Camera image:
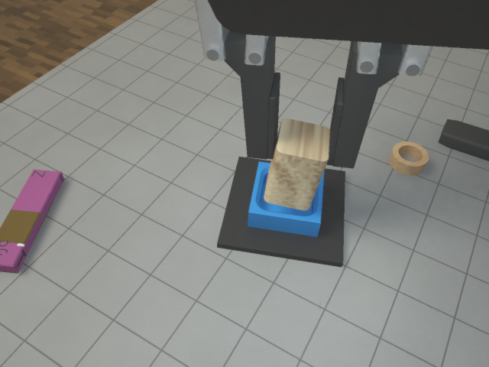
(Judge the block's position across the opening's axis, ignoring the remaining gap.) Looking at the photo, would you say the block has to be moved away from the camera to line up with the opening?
Yes
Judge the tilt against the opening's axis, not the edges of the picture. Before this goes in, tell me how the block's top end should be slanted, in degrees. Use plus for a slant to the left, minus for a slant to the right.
+6°
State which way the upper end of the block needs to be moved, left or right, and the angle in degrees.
Left, 6 degrees
